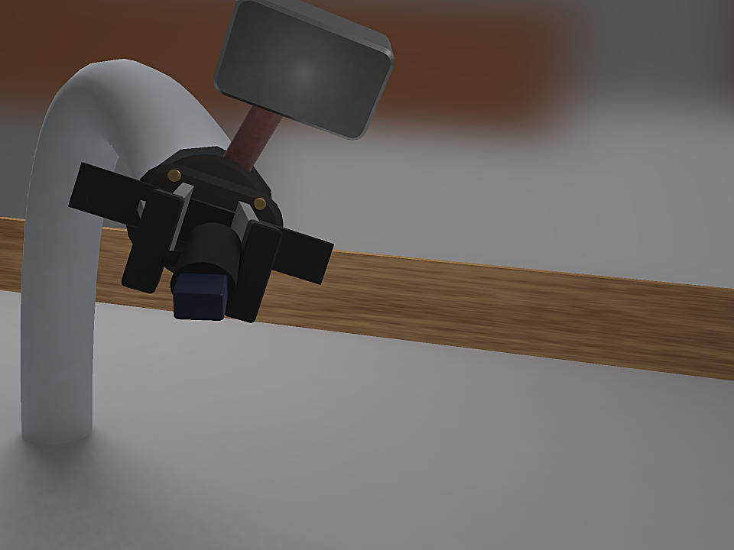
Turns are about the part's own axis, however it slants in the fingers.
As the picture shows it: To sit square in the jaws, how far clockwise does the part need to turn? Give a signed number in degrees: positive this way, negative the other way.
17
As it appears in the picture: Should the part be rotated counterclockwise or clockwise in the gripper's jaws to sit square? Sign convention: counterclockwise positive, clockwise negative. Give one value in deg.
-17
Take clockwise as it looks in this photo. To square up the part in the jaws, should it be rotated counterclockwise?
No
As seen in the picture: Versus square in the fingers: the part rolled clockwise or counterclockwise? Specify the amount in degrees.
Counterclockwise, 17°
